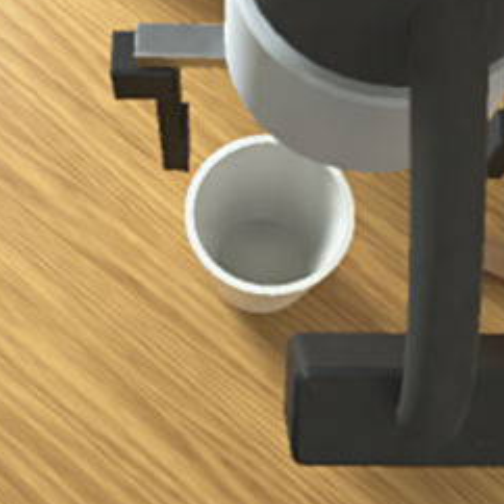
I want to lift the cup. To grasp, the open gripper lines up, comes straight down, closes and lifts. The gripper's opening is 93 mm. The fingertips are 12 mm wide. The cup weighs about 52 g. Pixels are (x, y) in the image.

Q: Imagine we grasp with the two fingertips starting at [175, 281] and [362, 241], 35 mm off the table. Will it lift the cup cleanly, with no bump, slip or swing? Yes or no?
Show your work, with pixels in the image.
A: Way in: clear.
The fingers overlap it by 38 mm from their tips.
Width at the pads: 69 mm
Once gripped, the pads press on it about 10° from head-on.
Weight: about 52 g
Center of mass: [264, 242], 10 mm horizontally from the middle of where it's gripped
The pads can hold that.
Answer: Yes
